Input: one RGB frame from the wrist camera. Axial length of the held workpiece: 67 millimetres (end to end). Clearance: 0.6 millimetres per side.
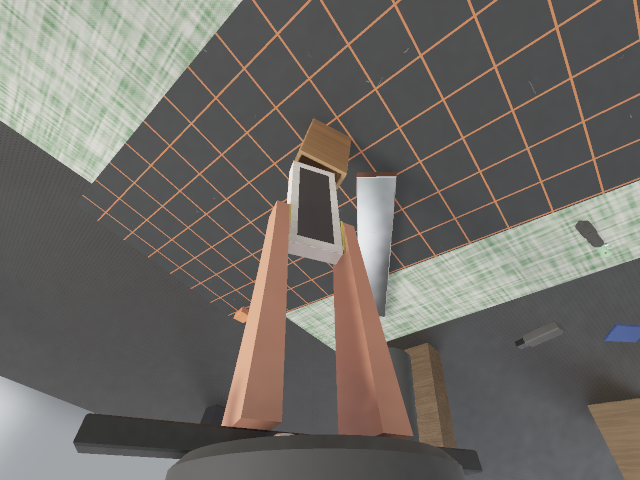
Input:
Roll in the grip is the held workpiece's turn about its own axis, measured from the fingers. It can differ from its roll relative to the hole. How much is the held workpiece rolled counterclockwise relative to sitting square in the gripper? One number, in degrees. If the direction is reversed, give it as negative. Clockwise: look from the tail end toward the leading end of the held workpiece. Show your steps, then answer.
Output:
Across its leading end, its midline runs from [291, 166] to [331, 178]
Square in the fingers, that would run from [292, 164] to [331, 179]
So it's rolled about 4° counterclockwise
Final answer: +4
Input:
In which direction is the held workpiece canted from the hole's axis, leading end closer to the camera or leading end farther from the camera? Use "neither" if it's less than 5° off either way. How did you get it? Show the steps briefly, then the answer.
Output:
Leading end at [312, 172]
50 mm back along its center line: [312, 227]
If it were straight, that would be at [296, 221]
The difference has a component of 2.5 px farther from the camera
At about 1.55 px/mm, that's 2.5 / 1.55 = 1.6 mm
Its tail end leans asin(1.6 / 50) = 2° that way, so its leading end points closer to the camera
Final answer: neither
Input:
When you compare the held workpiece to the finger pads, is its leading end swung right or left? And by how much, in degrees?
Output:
0°
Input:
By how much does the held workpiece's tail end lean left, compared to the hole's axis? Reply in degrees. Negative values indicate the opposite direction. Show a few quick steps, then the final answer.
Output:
Leading end at [312, 172]
50 mm back along its center line: [312, 227]
If it were straight, that would be at [296, 221]
The difference has a component of 17.6 px right
At about 2.01 px/mm, that's 17.6 / 2.01 = 8.8 mm
Its tail end leans asin(8.8 / 50) = 10° that way, so its leading end points left
Final answer: -10
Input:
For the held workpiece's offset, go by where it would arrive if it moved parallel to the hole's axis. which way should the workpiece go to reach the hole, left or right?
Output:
right
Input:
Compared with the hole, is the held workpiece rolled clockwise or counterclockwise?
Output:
Counterclockwise
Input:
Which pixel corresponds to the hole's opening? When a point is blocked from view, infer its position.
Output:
[318, 171]
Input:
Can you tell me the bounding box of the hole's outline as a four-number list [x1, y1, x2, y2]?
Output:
[296, 154, 341, 186]
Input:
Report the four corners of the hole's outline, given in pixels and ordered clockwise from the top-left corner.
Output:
[301, 154], [341, 174], [334, 186], [296, 167]
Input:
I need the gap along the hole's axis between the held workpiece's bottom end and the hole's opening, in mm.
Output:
4.1
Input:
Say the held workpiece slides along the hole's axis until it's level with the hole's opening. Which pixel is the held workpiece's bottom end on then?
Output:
[313, 169]
